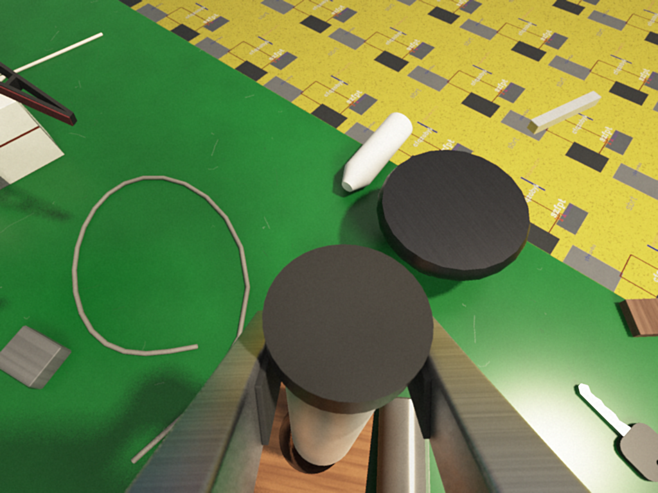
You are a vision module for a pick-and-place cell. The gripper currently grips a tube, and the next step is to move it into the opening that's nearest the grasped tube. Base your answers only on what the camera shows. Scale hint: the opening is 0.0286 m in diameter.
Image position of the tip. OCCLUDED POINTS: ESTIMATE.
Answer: (322, 430)

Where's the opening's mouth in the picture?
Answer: (312, 435)

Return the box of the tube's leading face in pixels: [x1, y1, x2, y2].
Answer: [294, 400, 350, 461]

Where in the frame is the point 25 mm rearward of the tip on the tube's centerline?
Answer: (325, 416)

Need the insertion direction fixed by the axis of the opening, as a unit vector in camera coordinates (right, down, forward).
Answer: [0.01, 0.48, 0.88]

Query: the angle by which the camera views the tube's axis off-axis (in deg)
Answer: 10

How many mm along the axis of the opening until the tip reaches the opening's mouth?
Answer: Can't tell exactly when looking along the axis: roughly 3 to 23 mm. A look from the side would settle it.

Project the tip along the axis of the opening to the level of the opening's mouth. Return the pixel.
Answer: (323, 431)

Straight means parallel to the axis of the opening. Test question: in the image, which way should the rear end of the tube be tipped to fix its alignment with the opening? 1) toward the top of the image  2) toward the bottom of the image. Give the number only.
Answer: 2

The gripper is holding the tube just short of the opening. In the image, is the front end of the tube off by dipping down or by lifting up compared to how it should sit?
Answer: down

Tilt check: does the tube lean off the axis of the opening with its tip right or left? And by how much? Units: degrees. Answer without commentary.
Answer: 4 degrees left

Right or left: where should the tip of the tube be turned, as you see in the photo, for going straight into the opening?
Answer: right

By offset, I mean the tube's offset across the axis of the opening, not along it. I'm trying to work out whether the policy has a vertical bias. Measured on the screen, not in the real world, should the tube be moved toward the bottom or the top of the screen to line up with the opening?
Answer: Bottom
